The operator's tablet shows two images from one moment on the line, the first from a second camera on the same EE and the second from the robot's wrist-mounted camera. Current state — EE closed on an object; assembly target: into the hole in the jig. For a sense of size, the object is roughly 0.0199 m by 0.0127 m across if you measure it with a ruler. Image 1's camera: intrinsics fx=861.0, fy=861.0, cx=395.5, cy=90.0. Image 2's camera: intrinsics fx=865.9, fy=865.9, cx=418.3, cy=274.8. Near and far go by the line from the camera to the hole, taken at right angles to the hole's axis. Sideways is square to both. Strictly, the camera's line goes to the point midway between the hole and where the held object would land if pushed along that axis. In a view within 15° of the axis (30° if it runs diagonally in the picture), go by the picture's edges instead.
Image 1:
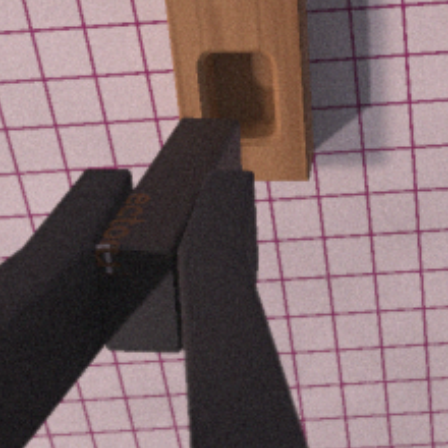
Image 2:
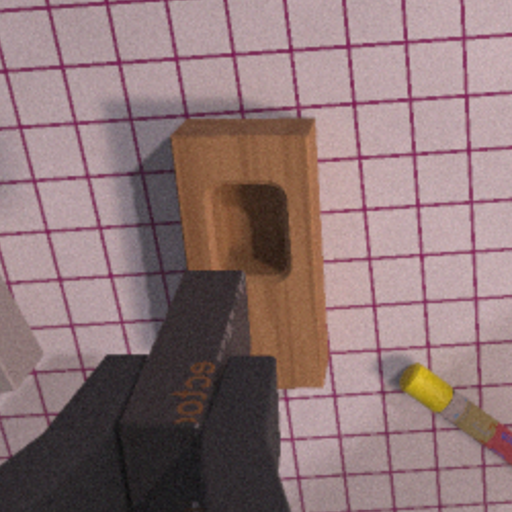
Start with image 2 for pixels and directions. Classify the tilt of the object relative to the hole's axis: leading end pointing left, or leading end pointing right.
left
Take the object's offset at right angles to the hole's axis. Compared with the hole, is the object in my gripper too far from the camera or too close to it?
It's too far from the camera.
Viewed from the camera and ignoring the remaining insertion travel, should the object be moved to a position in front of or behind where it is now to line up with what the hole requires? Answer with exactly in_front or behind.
in_front
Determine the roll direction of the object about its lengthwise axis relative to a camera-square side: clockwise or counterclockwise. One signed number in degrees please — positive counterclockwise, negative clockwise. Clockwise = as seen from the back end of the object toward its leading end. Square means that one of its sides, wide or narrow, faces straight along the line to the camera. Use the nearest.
20
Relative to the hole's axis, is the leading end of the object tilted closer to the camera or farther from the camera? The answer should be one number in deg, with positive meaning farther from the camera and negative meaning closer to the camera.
-2
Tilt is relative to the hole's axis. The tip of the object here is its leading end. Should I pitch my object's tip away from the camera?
Yes.
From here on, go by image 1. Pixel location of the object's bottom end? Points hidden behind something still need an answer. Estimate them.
[212, 160]
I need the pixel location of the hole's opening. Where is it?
[239, 98]
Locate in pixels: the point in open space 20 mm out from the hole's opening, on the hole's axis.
[226, 134]
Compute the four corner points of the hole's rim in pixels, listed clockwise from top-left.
[201, 54], [269, 54], [276, 140], [210, 141]
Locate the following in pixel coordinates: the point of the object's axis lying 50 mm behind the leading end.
[141, 295]
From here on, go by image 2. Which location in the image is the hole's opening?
[248, 233]
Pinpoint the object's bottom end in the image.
[218, 311]
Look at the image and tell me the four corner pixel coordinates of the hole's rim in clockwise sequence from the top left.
[208, 186], [279, 186], [286, 277], [219, 278]
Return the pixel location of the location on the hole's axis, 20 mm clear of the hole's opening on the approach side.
[233, 265]
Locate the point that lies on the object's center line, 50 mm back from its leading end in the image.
[168, 468]
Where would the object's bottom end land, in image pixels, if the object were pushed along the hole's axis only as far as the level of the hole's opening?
[248, 244]
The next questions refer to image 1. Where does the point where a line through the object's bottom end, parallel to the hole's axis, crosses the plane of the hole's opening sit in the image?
[239, 88]
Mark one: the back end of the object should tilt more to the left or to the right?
right
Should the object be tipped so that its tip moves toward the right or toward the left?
Its tip should move toward the left.
